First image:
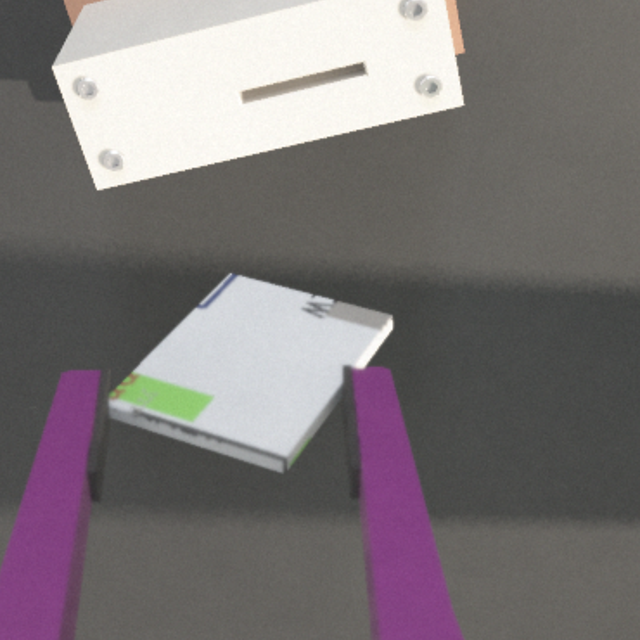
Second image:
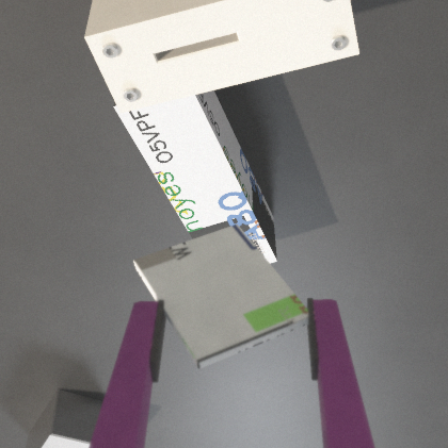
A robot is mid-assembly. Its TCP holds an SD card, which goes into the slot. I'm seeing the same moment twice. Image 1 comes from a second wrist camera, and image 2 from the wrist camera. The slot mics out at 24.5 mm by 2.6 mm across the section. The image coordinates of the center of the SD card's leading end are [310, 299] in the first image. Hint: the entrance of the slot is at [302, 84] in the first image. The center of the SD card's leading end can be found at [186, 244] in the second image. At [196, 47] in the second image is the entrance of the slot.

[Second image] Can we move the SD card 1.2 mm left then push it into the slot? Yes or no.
No. That move goes the wrong way. Tilt the SD card's tail end 25.2° left and 6.3° to the far side, pivoting on its leading end. Twist it 14.5° counterclockwise, as seen from its tail end. Shift the SD card 1.2 mm right. Then push it straight in.
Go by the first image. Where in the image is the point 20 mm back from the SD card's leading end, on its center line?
[239, 380]
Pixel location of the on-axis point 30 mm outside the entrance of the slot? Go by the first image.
[301, 145]
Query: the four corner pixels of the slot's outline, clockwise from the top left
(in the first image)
[238, 92], [363, 62], [366, 75], [241, 105]
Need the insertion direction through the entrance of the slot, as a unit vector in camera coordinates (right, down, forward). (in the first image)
[0.00, -0.54, 0.84]
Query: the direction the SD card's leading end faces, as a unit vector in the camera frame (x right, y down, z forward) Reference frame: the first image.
[0.44, -0.53, 0.73]
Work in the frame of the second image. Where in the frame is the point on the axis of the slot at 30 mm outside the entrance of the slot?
[195, 107]
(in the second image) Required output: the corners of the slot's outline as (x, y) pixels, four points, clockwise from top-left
[154, 54], [236, 33], [239, 41], [157, 62]
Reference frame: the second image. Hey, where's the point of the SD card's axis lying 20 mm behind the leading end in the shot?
[228, 302]
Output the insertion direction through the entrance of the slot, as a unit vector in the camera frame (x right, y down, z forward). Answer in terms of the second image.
[-0.06, -0.74, 0.67]
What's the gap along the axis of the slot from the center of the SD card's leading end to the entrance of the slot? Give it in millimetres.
81.8 mm
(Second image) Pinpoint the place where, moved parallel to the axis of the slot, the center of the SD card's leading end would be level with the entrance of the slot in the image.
[192, 46]
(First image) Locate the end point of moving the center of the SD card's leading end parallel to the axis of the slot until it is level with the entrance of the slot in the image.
[307, 86]
